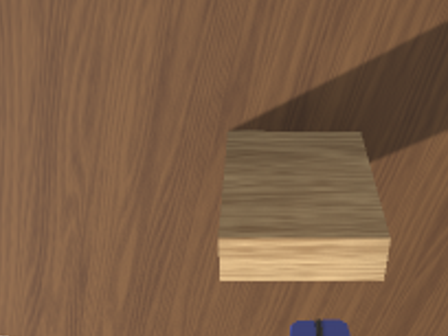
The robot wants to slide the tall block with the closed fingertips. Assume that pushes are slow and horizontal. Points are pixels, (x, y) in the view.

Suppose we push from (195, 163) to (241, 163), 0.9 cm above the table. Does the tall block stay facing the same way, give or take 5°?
Yes.
